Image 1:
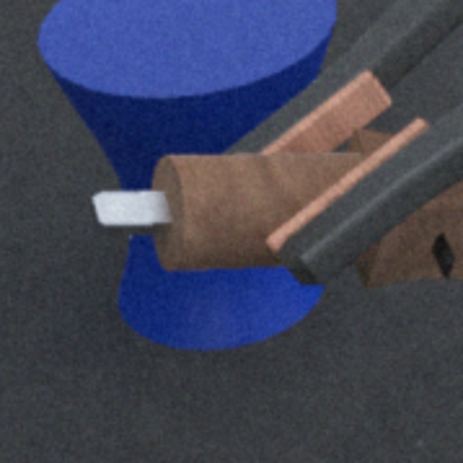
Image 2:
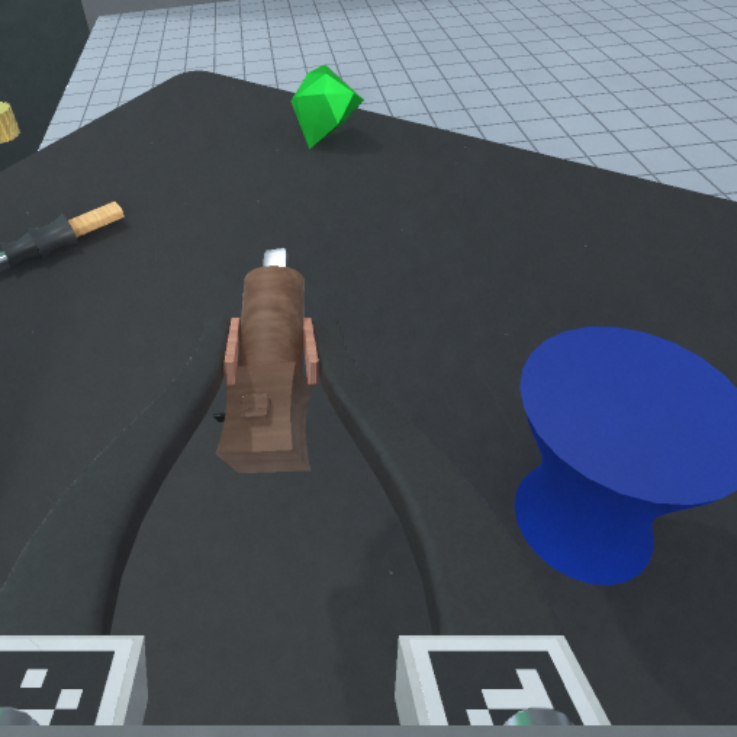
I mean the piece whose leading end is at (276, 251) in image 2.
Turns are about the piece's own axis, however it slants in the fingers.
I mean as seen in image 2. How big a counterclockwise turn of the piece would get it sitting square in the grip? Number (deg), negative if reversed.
-18

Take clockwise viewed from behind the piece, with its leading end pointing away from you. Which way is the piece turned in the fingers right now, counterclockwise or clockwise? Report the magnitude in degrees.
Counterclockwise, 18 degrees

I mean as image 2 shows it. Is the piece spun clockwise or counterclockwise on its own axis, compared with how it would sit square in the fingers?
Counterclockwise

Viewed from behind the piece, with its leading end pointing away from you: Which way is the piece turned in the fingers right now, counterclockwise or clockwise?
Counterclockwise
